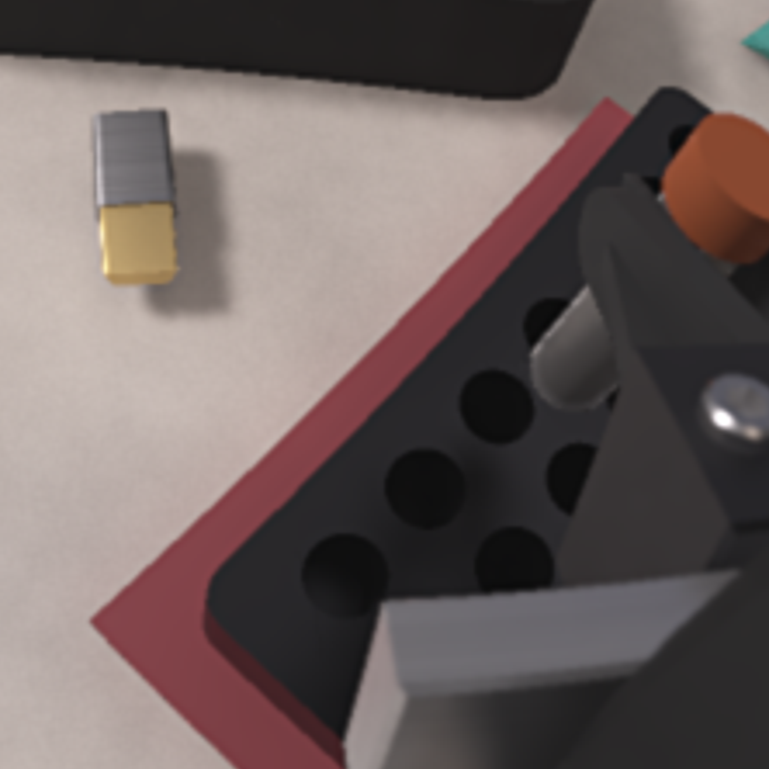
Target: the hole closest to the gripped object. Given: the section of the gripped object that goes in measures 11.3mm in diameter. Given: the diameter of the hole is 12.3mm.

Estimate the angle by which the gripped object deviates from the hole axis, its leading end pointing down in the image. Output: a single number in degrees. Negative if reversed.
4.0

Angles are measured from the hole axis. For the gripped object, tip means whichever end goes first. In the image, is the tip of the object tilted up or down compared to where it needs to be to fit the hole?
down

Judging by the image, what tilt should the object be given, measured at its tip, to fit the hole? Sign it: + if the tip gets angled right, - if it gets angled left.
7.2°

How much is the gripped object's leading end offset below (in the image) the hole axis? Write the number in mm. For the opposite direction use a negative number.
4.4

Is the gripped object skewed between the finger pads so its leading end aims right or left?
Left
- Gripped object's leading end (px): (565, 376)
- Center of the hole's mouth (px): (497, 406)
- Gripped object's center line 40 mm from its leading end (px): (734, 189)
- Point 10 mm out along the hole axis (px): (517, 380)
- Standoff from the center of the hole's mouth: 21.3 mm
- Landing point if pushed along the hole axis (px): (515, 433)
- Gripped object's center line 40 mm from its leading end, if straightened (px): (703, 209)
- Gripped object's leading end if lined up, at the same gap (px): (543, 347)
